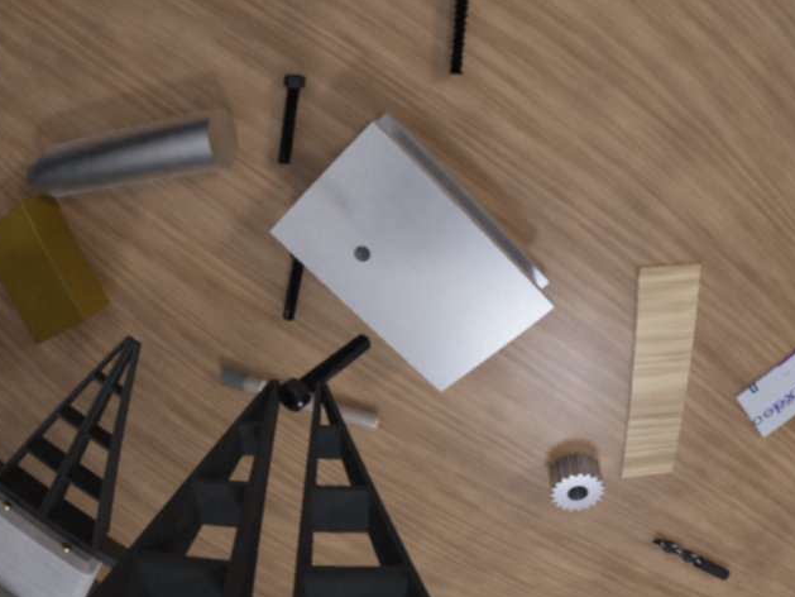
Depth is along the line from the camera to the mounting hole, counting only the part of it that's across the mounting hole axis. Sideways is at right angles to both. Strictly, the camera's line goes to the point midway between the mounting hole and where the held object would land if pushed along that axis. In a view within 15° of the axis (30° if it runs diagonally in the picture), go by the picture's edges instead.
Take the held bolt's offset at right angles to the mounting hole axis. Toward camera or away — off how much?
9.0 mm away from the camera.
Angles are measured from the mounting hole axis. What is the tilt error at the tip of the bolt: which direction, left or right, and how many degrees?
Right, 20°
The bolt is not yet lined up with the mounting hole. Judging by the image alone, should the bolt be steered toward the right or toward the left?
Toward the left
